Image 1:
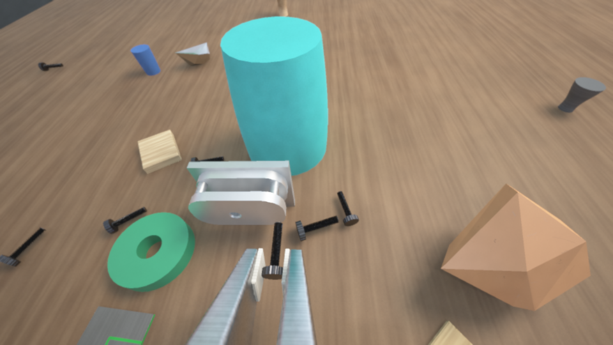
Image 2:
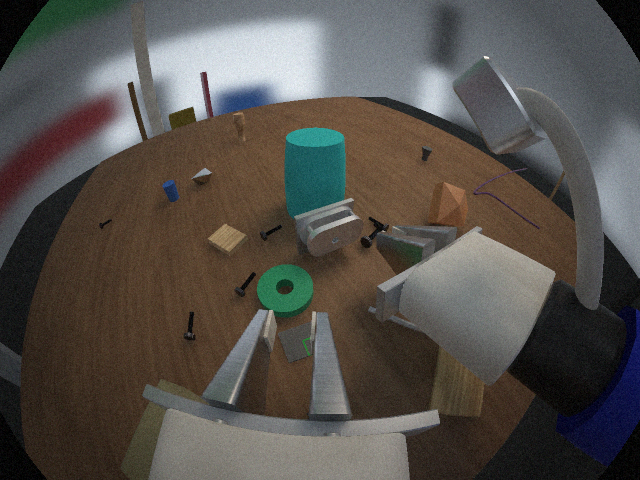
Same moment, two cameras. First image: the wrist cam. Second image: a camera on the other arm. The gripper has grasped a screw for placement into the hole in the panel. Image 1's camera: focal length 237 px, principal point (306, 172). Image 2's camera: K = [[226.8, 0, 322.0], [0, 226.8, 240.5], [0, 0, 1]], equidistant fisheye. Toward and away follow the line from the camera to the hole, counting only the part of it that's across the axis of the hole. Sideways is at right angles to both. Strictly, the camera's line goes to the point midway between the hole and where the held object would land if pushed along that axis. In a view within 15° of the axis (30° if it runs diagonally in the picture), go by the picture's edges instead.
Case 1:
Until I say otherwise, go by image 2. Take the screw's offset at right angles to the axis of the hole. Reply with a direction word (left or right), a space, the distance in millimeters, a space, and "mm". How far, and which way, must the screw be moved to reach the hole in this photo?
left 32 mm
